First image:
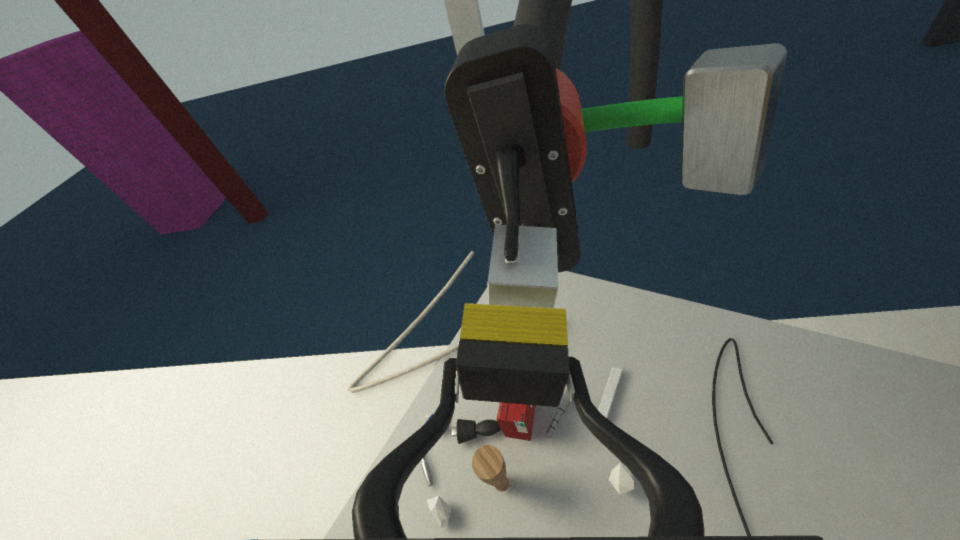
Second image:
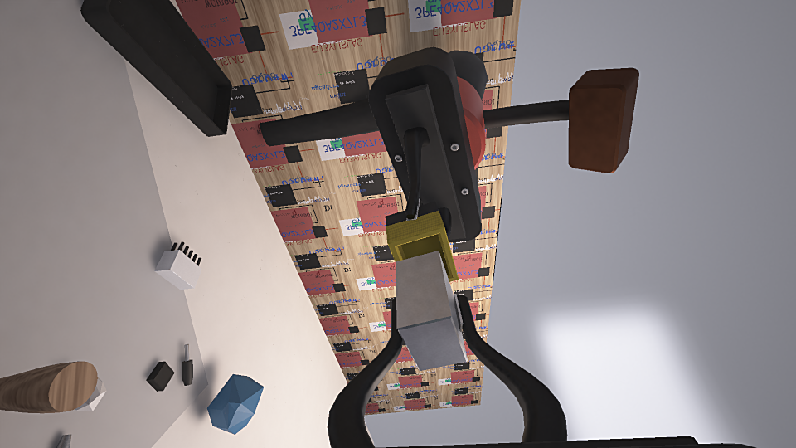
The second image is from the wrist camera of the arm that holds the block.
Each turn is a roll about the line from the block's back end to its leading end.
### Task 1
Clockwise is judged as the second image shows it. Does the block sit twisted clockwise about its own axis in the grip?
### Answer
no

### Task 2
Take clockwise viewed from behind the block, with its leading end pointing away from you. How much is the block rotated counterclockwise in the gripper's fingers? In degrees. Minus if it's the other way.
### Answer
15.7

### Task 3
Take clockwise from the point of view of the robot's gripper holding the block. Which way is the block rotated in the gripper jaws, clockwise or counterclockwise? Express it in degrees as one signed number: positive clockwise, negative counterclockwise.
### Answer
-15.7
